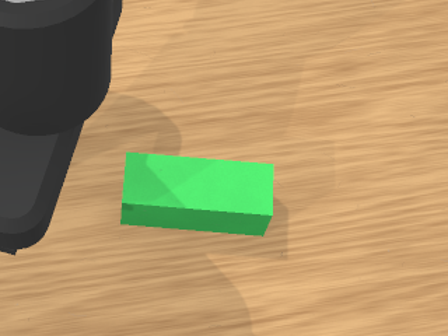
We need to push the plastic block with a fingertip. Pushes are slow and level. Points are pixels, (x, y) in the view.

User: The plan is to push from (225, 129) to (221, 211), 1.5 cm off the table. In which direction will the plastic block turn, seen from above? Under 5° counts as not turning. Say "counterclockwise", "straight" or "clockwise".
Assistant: clockwise
